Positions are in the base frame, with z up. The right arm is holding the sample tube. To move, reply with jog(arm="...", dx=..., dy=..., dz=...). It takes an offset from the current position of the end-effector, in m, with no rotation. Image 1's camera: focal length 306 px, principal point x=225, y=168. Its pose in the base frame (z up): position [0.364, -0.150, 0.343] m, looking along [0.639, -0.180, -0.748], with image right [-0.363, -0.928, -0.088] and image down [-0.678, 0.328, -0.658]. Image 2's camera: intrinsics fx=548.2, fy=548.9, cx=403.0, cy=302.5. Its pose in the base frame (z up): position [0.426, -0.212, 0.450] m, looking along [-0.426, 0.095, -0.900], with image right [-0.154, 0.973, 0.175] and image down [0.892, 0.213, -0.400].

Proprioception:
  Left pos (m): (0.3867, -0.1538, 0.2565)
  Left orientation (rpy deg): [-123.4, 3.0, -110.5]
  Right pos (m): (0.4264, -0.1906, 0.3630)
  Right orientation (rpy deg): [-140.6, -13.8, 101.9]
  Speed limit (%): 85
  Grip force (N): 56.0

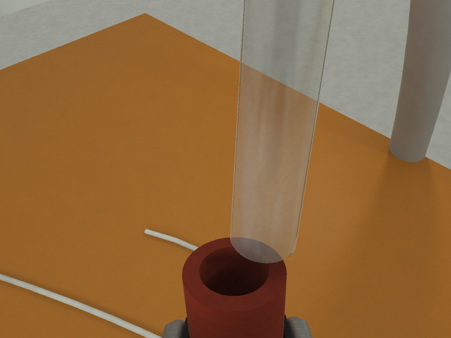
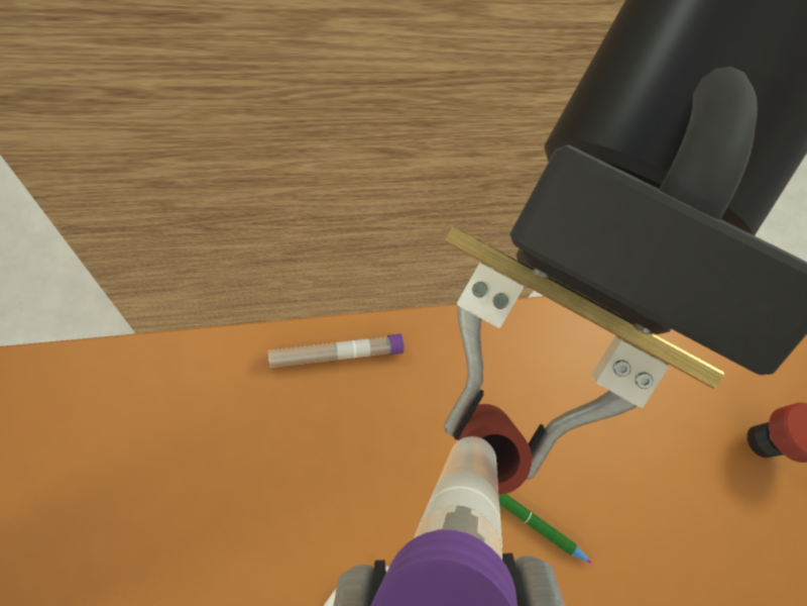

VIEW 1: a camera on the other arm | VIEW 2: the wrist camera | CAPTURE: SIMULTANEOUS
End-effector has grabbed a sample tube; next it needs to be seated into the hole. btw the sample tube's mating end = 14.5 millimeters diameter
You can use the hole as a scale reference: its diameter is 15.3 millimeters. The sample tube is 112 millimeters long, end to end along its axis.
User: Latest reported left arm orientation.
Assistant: [-123.4, 3.0, -110.5]
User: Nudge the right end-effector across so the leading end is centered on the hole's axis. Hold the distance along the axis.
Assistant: jog(arm="right", dx=-0.0006, dy=0.0071, dz=0.0017)
